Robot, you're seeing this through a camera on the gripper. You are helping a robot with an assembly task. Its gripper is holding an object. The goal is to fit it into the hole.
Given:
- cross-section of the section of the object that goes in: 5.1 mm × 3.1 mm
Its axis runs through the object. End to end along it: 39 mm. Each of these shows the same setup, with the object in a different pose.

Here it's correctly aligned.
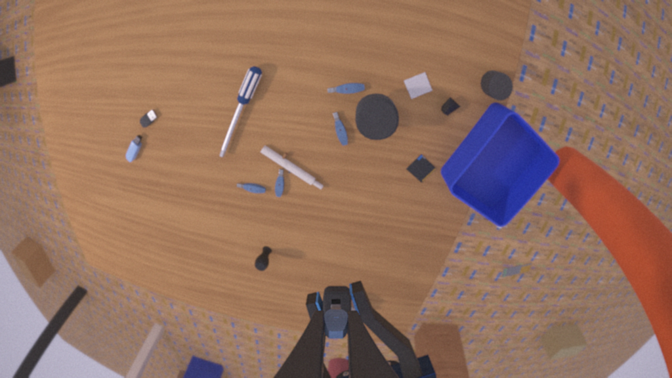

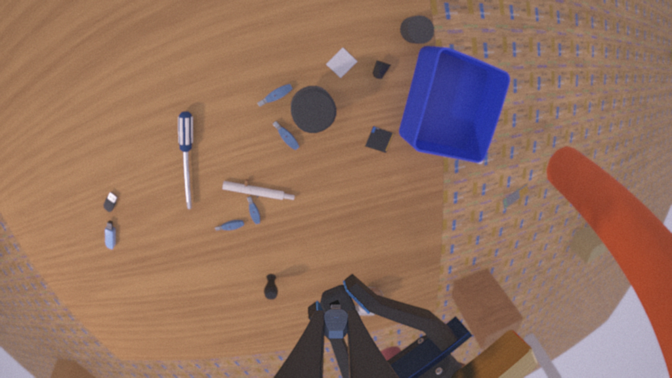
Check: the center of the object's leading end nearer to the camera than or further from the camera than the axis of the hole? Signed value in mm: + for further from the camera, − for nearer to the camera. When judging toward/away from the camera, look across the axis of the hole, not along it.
+0.9
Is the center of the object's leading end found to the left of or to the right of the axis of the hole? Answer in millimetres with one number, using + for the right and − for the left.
+0.7
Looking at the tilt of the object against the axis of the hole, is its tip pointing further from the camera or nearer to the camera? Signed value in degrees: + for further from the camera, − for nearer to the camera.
0
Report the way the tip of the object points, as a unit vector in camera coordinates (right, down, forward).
[0.00, 0.11, 0.99]
